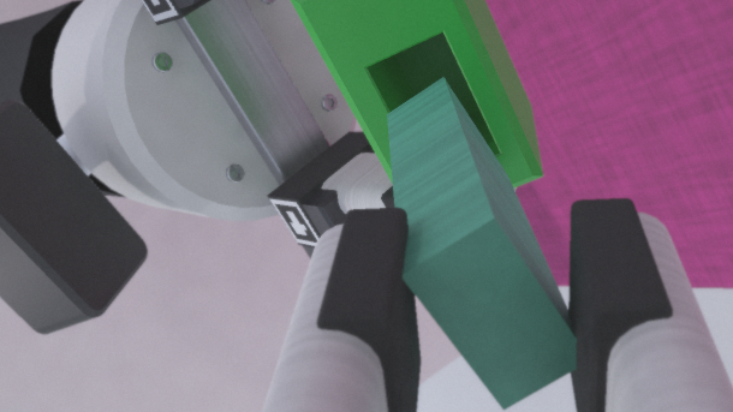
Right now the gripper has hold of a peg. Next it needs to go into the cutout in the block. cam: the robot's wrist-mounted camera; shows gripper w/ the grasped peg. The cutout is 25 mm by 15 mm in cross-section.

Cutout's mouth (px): (435, 112)
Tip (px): (448, 145)
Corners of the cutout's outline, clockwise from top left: (366, 68), (442, 32), (500, 153), (427, 183)
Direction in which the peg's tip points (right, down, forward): [-0.08, -0.43, 0.90]
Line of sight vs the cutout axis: 21°
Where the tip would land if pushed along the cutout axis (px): (449, 136)
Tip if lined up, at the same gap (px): (434, 121)

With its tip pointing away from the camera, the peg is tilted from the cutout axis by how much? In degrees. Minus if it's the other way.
+6

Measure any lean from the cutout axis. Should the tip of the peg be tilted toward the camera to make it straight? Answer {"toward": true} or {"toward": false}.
{"toward": true}

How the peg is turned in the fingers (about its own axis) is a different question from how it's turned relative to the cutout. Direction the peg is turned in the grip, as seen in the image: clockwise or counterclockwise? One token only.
counterclockwise

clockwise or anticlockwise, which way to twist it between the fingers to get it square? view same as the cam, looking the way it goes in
clockwise

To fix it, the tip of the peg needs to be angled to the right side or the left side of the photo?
It needs to be angled to the right side.

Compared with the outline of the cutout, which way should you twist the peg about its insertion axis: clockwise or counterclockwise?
Twist it clockwise.

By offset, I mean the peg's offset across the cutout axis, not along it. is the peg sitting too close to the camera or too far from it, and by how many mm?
too far from the camera, 4.5 mm

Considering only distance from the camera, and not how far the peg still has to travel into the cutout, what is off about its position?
It is too far from the camera
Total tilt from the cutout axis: 9°
